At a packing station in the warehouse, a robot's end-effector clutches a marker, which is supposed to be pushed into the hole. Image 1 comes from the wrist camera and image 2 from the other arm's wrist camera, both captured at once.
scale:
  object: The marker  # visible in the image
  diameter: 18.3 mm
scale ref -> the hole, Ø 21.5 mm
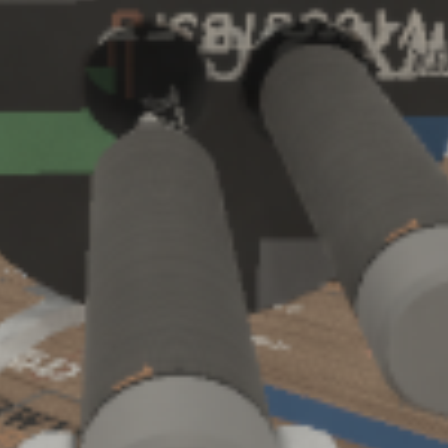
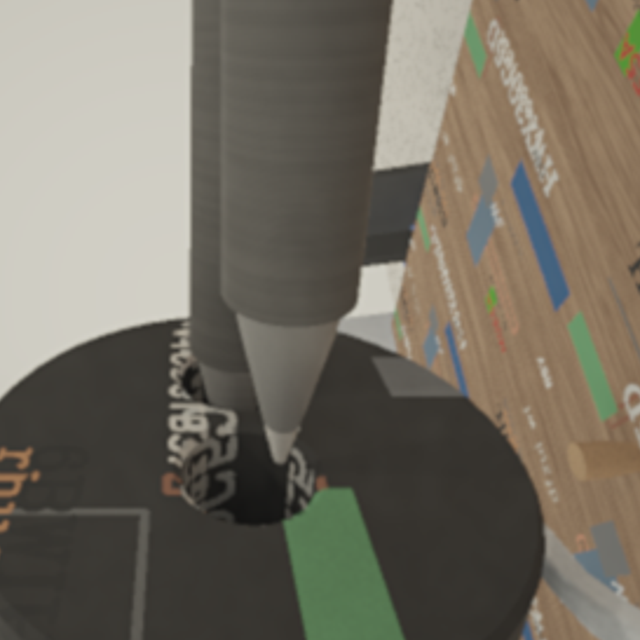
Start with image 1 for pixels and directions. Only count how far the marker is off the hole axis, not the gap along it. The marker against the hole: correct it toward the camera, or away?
toward the camera
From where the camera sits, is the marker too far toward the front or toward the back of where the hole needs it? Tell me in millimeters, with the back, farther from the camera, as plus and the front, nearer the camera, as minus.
+4.9 mm
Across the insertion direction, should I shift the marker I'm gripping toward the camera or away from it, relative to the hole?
I should shift it toward the camera.
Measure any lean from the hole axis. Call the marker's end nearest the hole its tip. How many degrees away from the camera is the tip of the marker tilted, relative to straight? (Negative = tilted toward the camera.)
2°
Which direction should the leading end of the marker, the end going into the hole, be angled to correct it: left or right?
left
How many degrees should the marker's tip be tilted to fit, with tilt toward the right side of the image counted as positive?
-2°
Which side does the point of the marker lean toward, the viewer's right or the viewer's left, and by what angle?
The viewer's right, 2°
